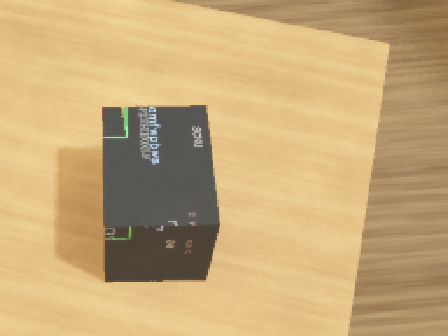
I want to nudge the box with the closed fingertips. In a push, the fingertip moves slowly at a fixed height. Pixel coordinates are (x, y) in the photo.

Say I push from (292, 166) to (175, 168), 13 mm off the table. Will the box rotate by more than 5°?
Yes.
